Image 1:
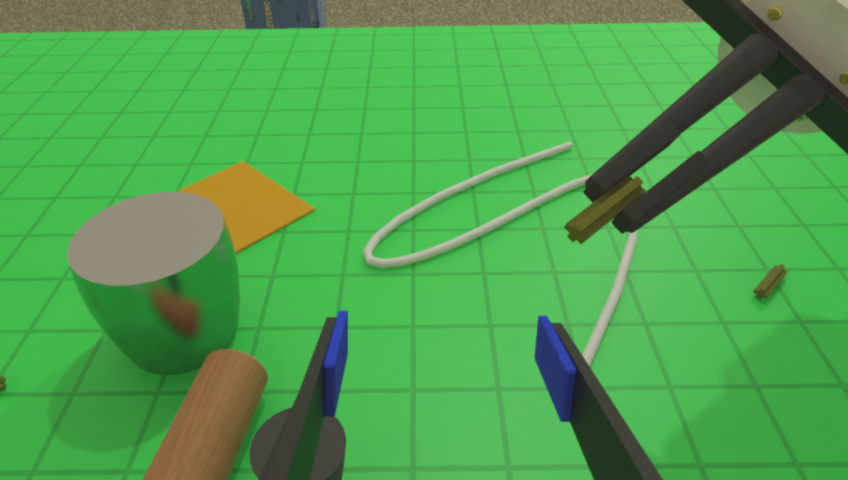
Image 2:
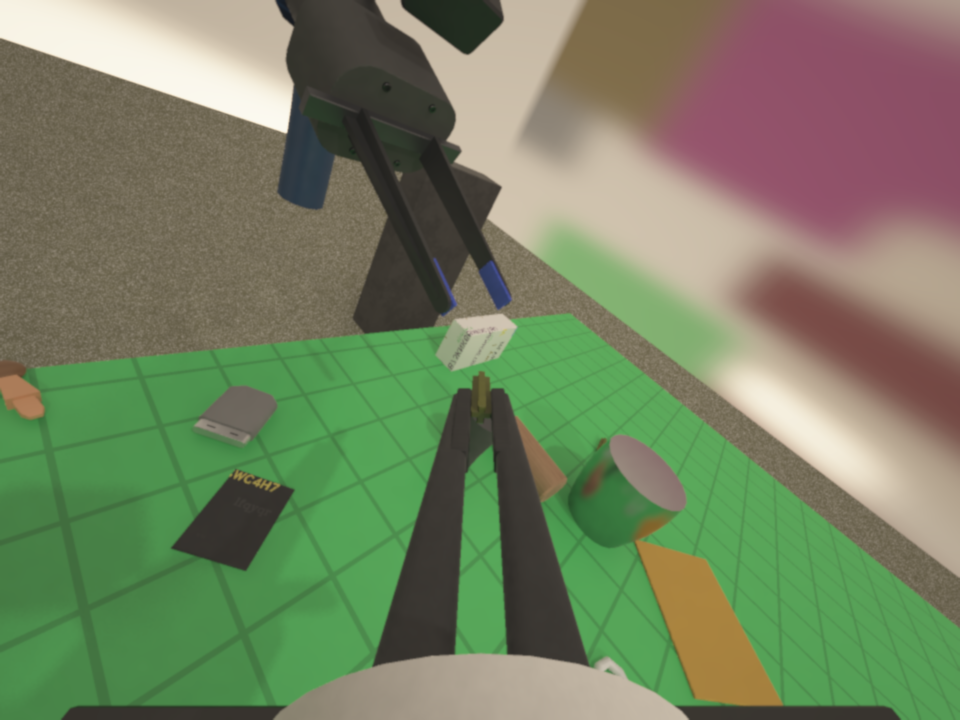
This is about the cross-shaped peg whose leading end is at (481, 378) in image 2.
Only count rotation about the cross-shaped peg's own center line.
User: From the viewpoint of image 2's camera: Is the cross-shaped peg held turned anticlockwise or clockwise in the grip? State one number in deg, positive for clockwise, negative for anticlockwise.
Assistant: 6
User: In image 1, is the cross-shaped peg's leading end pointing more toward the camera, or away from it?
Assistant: toward
